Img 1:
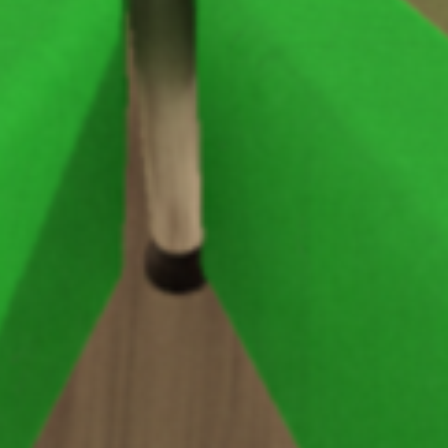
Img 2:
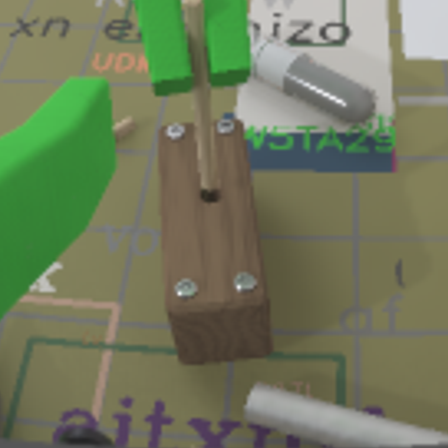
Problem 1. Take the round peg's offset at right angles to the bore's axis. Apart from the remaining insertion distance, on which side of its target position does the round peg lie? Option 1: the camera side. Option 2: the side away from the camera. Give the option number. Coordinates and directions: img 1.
2
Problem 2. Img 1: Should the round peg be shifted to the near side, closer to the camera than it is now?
Yes
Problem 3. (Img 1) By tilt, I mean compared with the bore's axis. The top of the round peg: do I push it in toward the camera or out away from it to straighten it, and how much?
Out away from the camera, 3.6 degrees
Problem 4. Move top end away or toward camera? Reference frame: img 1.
away
